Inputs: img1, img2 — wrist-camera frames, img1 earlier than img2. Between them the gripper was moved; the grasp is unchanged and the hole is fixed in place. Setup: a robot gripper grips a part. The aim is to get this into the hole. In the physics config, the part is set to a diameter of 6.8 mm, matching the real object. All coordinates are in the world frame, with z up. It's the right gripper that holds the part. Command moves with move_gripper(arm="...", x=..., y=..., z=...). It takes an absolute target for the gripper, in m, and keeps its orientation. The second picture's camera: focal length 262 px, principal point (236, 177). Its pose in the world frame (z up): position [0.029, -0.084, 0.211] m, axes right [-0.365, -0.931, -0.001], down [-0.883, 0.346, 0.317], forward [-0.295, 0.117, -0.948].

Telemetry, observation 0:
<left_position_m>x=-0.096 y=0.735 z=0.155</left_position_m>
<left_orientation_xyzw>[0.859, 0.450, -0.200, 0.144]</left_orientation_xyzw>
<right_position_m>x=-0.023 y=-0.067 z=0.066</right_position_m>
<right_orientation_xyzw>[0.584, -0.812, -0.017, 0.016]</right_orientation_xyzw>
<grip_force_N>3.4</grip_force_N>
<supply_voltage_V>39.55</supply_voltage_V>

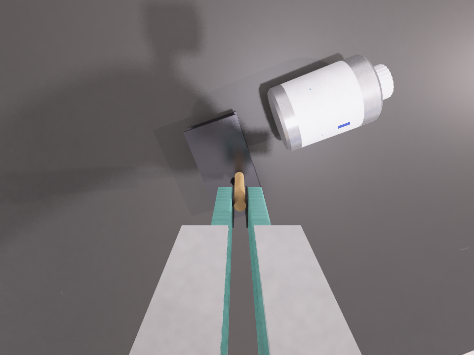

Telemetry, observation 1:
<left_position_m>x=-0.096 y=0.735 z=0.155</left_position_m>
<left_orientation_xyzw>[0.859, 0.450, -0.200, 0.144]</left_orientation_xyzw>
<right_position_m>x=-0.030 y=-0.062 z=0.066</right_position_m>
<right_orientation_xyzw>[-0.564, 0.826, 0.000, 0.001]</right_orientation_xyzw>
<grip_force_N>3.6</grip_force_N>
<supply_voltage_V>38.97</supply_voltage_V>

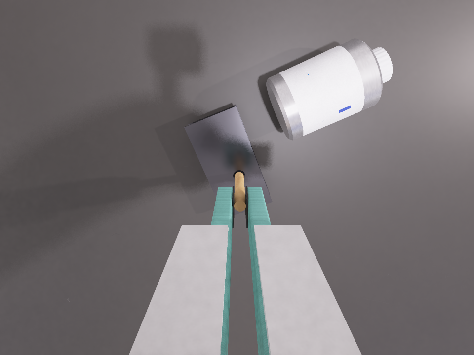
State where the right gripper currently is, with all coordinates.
x=-0.030 y=-0.062 z=0.066

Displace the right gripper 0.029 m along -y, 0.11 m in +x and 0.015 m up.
move_gripper(arm="right", x=0.080, y=-0.091, z=0.081)
